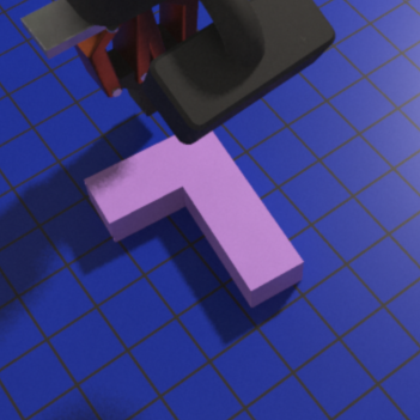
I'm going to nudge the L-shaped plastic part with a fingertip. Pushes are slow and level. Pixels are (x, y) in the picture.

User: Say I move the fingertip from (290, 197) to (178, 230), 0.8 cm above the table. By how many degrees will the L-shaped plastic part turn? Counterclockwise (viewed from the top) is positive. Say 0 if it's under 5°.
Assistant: -20
